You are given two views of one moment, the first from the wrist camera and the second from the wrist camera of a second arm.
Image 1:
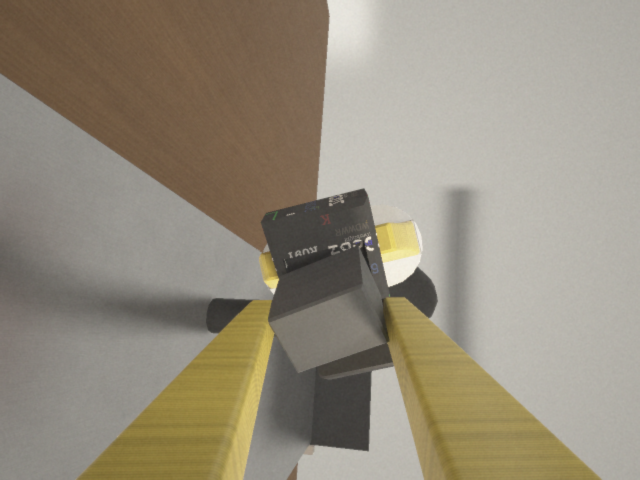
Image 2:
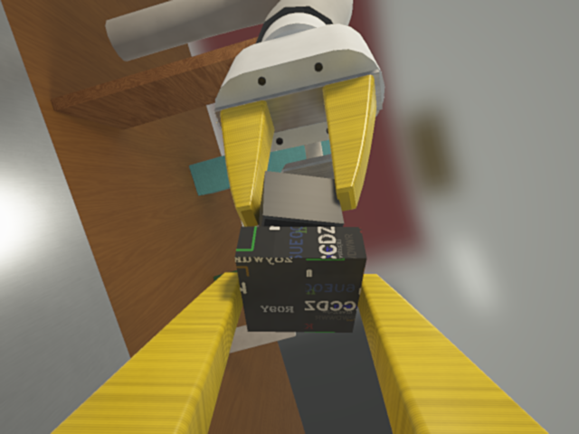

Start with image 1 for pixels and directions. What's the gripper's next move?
Tilt the held workpiece's back end 2 deg right and 3 deg towards the camera, pivoting on its leading end. Roll it 10 deg clockwise, as seen from its back end. Then push it straight in.

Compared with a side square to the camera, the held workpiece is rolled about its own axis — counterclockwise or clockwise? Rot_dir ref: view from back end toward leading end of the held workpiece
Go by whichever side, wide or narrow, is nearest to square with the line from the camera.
counterclockwise

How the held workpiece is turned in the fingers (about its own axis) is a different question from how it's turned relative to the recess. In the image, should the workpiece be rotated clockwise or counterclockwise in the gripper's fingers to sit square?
clockwise

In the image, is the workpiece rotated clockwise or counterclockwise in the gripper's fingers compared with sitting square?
counterclockwise
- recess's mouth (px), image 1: (330, 276)
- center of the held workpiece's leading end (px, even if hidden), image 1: (330, 284)
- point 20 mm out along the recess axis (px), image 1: (331, 302)
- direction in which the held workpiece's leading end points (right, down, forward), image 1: [0.04, -0.39, 0.92]
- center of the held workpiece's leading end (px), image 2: (299, 240)
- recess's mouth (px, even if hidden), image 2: (299, 253)
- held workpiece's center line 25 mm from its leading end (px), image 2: (296, 197)
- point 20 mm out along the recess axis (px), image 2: (299, 217)
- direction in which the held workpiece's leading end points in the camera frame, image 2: [0.03, 0.69, -0.72]
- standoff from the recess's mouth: 6.3 mm
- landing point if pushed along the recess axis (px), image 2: (299, 253)
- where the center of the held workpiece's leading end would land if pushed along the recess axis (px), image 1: (330, 276)

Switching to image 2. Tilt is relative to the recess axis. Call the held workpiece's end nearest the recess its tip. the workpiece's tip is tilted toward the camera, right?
no
